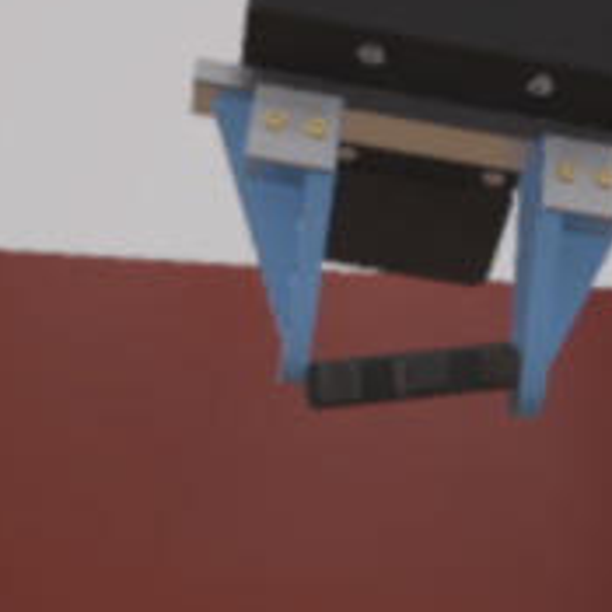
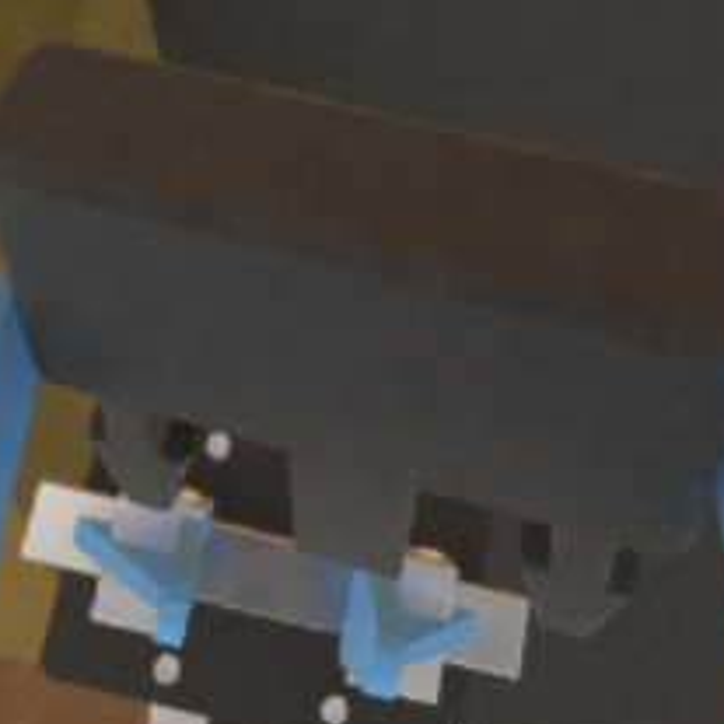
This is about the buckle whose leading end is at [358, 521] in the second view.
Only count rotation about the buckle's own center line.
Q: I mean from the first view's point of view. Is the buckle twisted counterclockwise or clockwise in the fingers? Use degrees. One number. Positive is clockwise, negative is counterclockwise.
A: -15
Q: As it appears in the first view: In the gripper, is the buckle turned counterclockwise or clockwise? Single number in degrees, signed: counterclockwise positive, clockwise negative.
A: 15
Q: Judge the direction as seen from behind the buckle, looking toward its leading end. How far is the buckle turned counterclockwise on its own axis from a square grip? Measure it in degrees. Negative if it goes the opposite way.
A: -15
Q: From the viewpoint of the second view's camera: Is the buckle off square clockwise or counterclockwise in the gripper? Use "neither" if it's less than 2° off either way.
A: Clockwise
